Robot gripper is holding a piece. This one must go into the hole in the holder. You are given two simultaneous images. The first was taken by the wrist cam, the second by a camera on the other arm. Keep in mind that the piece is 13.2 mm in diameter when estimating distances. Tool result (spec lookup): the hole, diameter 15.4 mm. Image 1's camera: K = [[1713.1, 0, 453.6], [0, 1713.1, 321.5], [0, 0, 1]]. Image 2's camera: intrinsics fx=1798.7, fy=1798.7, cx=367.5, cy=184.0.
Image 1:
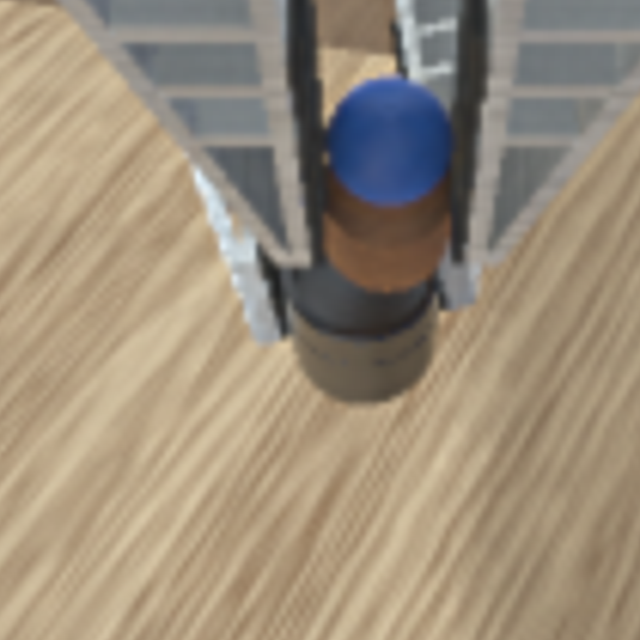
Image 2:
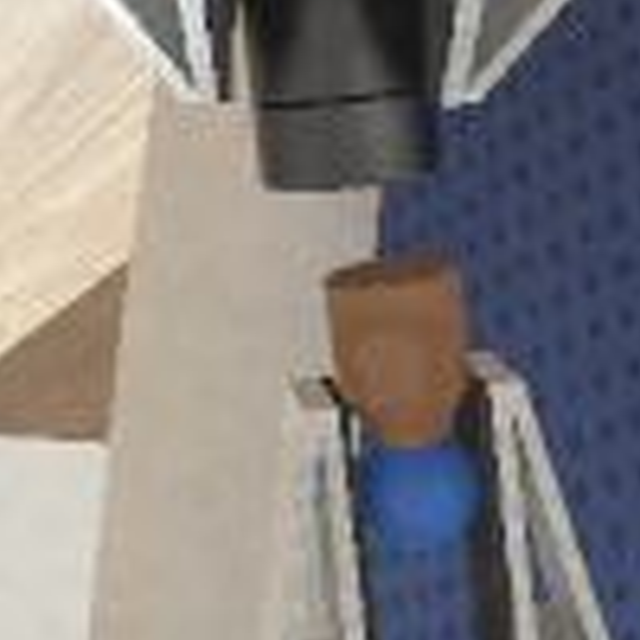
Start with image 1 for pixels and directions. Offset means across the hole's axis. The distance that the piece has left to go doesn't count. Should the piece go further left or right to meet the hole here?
left
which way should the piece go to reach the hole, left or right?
left
